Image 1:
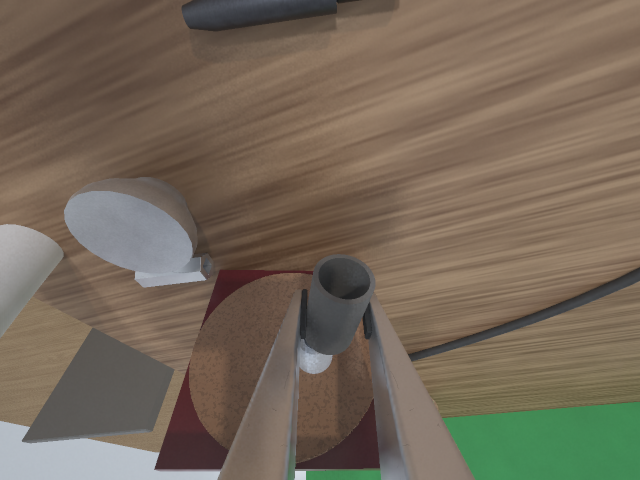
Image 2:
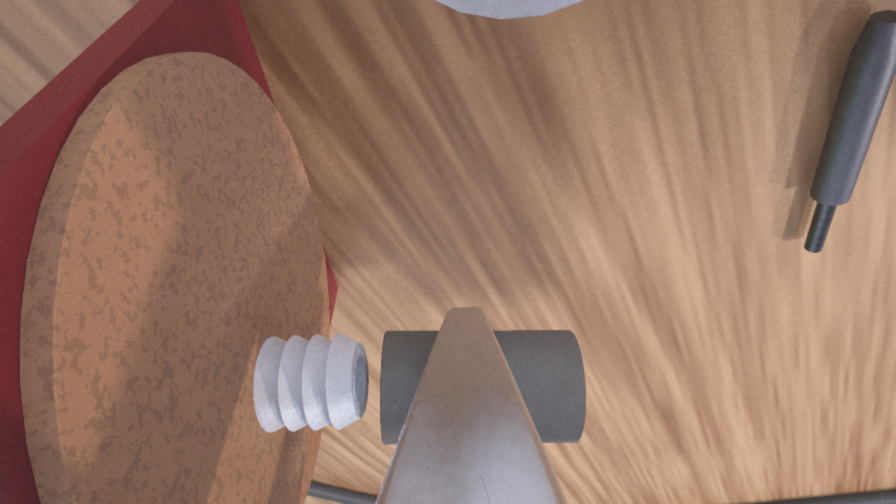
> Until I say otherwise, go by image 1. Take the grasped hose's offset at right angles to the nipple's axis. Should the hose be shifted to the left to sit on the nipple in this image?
Yes

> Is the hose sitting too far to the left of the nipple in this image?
No

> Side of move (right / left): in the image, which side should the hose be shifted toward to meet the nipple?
Left

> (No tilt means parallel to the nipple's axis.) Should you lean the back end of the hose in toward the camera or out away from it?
toward

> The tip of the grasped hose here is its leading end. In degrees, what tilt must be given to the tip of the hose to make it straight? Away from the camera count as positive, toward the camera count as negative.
+2°

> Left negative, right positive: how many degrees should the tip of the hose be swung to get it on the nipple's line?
6°

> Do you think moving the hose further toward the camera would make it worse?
No

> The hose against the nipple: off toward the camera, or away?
away
